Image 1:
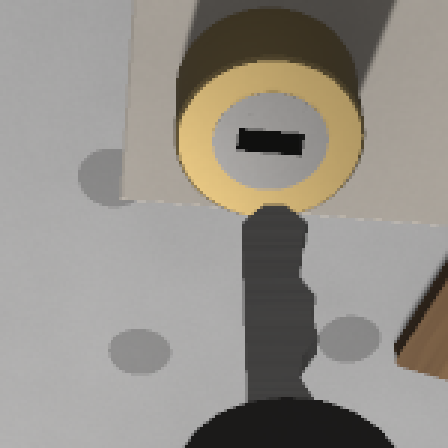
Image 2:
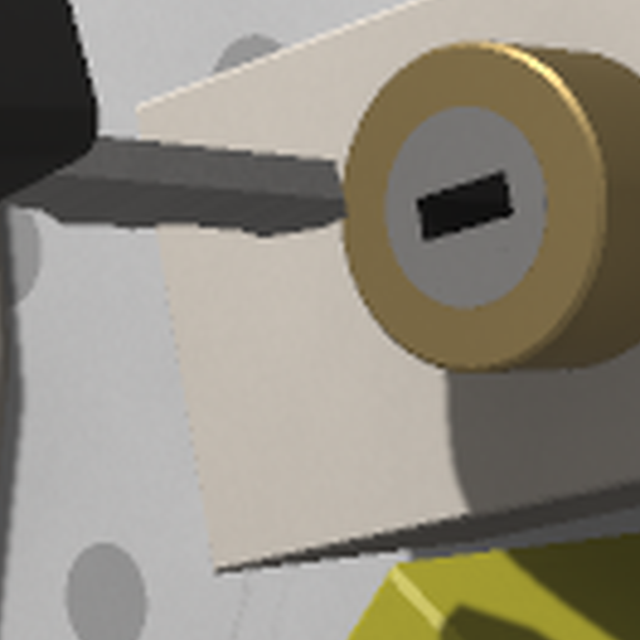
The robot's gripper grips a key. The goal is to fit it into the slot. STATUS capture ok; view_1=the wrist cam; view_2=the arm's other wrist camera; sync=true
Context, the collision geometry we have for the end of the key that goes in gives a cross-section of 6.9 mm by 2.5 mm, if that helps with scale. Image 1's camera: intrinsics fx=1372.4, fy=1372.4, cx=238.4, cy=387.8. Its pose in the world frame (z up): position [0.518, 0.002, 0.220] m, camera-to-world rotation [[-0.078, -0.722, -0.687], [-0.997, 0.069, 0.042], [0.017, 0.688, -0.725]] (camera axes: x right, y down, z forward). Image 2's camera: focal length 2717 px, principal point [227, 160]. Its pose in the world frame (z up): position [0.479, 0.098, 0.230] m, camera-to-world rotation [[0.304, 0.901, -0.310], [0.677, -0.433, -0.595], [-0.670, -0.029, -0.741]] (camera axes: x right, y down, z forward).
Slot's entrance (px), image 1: [270, 142]
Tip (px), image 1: [274, 213]
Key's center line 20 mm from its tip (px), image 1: [281, 346]
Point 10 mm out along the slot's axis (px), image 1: [273, 194]
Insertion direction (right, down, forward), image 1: [-0.02, -0.69, 0.73]
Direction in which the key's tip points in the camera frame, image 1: [-0.02, -0.72, 0.69]
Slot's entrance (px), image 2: [464, 206]
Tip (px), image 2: [331, 202]
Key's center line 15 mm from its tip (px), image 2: [157, 187]
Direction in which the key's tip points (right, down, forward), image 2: [0.68, 0.07, 0.73]
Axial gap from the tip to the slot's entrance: 13.4 mm
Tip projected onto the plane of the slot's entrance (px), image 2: [465, 206]
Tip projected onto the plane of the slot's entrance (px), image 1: [269, 142]

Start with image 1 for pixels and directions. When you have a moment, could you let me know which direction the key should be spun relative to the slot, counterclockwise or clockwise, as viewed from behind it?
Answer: Clockwise

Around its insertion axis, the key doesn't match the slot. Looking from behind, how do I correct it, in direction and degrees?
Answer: Clockwise by 6.0°

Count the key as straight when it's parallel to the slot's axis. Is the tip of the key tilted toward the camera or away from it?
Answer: toward

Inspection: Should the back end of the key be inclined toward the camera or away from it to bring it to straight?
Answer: The back end should be inclined 2.5° toward the camera.
